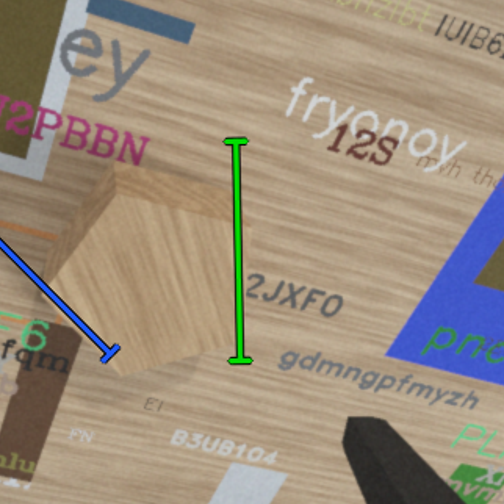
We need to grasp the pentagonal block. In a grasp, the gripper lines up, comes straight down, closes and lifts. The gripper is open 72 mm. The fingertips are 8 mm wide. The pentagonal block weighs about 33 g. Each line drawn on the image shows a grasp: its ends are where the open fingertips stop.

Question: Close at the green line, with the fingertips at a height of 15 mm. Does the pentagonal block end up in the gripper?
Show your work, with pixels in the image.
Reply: Open fingertips: [235, 141] and [240, 360]
Way in: clear.
The fingers overlap it by 10 mm from their tips.
Width at the pads: 38 mm
Once gripped, the pads press on it about 20° from head-on.
Weight: about 33 g
Center of mass: [150, 268], 24 mm horizontally from the middle of where it's gripped
The pads can hold that.
Answer: Yes
